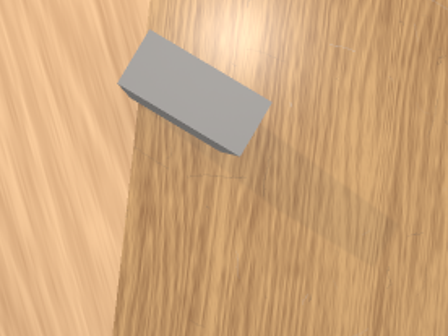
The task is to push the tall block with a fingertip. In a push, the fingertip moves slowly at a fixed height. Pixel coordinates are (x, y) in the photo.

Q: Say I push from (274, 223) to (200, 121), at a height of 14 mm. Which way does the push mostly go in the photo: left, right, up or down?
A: up

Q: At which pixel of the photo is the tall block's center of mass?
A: (190, 99)

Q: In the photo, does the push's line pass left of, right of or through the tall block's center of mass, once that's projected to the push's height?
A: Through it

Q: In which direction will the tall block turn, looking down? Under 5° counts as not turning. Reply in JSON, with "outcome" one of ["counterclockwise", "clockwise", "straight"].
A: {"outcome": "straight"}
